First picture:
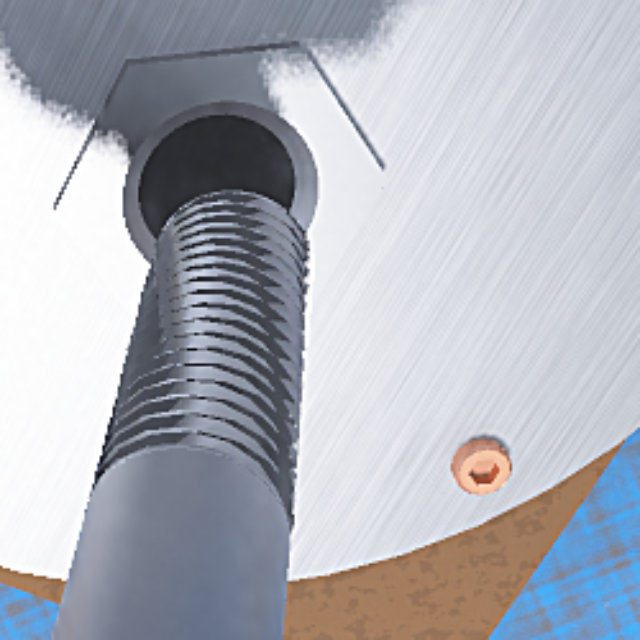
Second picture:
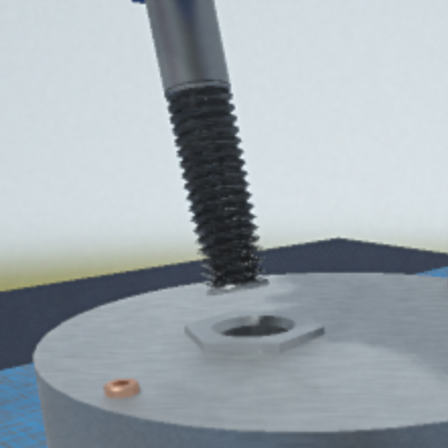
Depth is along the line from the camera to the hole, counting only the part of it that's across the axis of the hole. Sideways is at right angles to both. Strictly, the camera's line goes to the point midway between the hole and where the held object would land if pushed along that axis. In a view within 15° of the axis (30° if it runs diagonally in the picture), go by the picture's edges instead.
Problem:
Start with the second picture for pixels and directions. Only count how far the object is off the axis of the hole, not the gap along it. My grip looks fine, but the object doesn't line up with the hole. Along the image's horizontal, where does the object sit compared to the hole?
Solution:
To the left of it.
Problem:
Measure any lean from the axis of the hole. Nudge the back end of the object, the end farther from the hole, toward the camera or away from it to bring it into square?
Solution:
Toward the camera
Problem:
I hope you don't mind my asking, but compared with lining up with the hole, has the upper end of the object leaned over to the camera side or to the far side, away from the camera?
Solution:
Far side
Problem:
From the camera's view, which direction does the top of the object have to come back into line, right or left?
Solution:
Right
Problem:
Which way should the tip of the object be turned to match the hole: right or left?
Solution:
Left
